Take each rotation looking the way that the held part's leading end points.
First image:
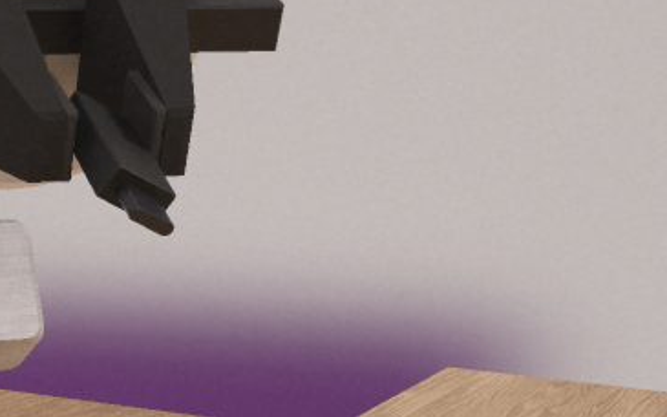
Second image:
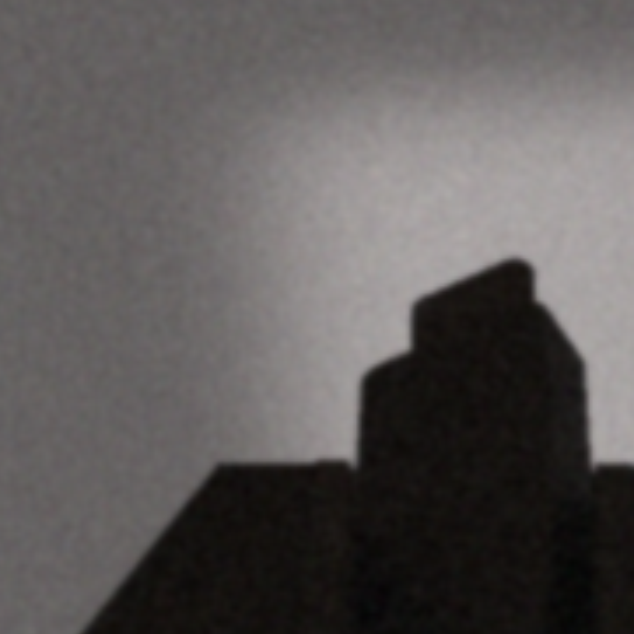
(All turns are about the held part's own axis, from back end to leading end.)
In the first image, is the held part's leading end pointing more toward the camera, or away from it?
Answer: Toward
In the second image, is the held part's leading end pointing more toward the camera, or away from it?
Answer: Away
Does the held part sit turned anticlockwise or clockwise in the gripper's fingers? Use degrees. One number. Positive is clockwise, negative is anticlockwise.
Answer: -30.1
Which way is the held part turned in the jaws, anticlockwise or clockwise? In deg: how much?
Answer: Anticlockwise, 30.1 degrees
